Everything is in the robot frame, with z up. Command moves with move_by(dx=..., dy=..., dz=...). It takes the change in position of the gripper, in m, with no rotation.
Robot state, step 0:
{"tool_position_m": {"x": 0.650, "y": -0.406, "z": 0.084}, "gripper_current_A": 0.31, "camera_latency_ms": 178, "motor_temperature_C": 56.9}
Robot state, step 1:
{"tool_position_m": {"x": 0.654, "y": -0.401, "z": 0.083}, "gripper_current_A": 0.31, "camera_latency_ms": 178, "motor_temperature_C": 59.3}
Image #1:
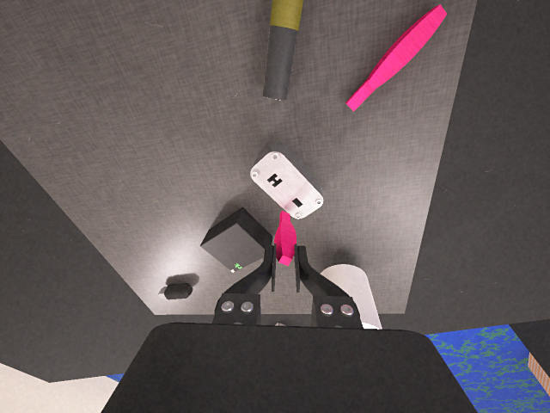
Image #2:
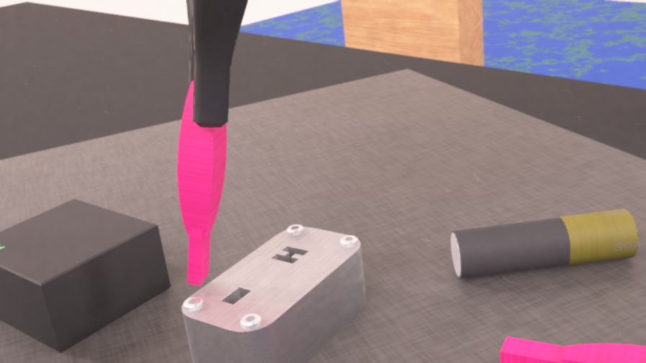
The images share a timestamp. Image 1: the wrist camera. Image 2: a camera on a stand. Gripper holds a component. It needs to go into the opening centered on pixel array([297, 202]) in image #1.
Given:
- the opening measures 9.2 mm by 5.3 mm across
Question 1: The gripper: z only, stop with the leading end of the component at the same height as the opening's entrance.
move_by(dx=0.000, dy=0.000, dz=-0.003)

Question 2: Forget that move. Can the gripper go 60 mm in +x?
move_by(dx=0.060, dy=0.000, dz=0.000)
